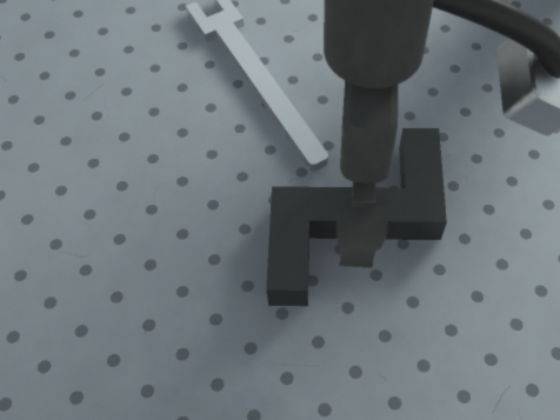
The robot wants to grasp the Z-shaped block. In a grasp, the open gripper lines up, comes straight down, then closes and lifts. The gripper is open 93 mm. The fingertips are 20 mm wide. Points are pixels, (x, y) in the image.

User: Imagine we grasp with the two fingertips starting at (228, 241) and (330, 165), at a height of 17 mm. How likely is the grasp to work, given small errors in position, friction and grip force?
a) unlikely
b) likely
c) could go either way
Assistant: a
